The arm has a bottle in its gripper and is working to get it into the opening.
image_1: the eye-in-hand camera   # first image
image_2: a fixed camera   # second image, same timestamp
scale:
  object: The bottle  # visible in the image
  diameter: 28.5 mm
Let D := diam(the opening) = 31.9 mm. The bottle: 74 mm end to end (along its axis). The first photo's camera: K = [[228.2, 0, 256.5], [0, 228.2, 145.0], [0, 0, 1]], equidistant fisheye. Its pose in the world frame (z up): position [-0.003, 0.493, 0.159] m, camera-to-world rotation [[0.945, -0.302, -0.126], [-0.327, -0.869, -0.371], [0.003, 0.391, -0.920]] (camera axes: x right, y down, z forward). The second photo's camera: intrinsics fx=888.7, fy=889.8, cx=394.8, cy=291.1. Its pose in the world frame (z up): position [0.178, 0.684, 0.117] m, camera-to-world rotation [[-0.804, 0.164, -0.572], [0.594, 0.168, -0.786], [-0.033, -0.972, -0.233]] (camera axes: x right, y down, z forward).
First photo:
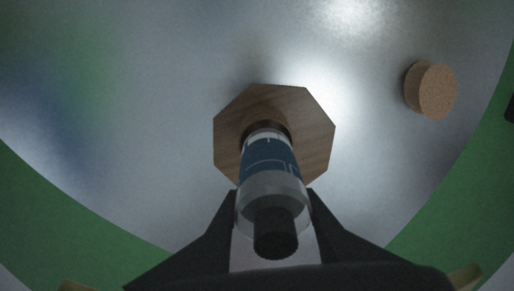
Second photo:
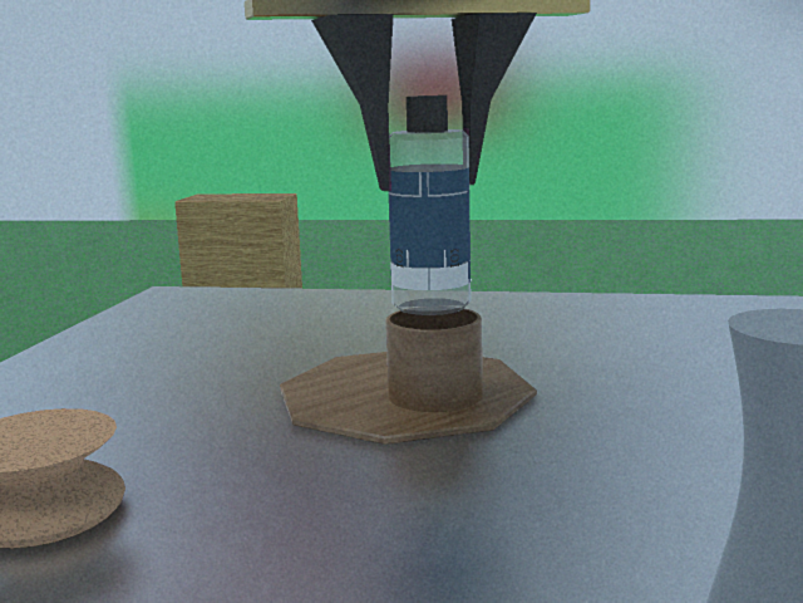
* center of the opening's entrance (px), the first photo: (266, 144)
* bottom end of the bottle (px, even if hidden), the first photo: (266, 149)
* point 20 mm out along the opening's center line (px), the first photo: (267, 159)
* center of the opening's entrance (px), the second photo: (433, 317)
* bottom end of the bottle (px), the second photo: (431, 306)
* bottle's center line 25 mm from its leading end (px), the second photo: (429, 238)
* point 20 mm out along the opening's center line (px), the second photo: (432, 263)
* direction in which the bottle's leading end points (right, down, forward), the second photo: [0.03, 0.97, 0.23]
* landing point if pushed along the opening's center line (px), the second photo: (431, 316)
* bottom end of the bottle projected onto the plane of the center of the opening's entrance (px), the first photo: (266, 147)
